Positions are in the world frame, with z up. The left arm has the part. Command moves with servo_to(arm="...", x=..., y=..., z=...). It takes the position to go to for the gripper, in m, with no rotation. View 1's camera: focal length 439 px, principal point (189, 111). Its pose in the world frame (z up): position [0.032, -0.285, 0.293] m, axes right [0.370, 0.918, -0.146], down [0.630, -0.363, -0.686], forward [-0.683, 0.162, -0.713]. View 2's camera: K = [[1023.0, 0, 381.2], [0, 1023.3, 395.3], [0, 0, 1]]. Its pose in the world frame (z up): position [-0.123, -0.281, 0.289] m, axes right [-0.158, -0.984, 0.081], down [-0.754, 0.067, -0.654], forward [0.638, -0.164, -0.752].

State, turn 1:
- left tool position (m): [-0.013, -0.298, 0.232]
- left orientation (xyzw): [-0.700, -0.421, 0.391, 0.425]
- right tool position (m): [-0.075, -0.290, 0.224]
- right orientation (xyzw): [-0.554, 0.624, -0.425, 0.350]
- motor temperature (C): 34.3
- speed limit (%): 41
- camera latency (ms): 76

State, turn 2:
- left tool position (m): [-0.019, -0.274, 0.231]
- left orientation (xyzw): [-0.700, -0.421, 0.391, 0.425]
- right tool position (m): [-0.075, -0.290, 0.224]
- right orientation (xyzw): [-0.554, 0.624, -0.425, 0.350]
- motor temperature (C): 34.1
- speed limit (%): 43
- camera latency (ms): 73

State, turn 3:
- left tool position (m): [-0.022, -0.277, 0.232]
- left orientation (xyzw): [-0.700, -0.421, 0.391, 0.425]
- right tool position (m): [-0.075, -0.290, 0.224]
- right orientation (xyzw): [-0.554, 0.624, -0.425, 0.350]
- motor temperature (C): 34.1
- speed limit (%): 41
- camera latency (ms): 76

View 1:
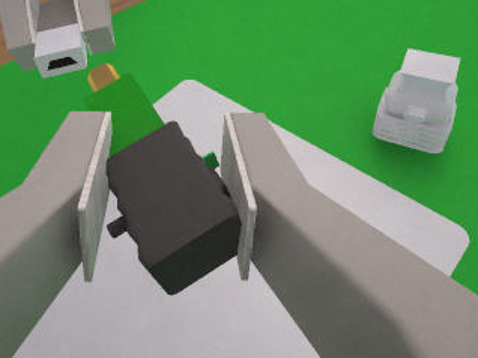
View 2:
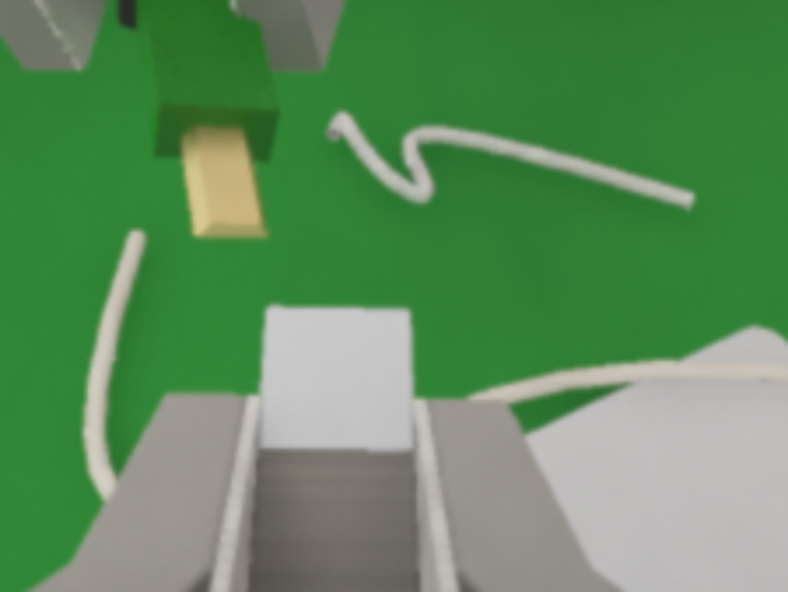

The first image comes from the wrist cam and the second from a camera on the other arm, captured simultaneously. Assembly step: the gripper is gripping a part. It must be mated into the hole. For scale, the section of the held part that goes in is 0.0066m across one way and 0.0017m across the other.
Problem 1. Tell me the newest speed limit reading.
41%

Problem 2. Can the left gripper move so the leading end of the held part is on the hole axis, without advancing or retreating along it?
servo_to(arm="left", x=-0.023, y=-0.286, z=0.231)
